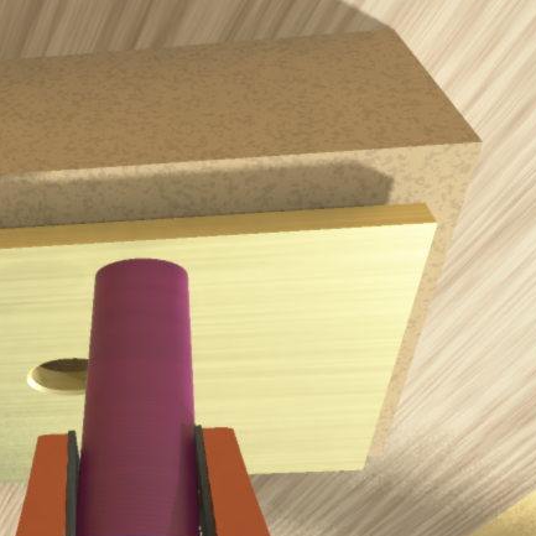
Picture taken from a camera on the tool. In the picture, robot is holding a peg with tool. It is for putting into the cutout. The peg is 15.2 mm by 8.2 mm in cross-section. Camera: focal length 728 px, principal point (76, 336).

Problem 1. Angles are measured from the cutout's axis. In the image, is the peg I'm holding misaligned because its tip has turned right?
Yes

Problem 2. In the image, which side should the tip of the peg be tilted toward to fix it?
Left

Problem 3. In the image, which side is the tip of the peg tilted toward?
Right

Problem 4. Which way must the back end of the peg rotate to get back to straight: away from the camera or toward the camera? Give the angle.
Toward the camera, 3.5°

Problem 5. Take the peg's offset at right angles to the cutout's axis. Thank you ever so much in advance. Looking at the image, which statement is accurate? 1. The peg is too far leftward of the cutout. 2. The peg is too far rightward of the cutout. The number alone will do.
2

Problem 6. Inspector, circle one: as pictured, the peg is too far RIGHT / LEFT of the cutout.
Right

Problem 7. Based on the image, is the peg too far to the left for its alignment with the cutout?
No

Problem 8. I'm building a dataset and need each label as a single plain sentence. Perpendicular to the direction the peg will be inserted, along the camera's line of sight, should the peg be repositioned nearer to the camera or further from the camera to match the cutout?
It should be repositioned further from the camera.
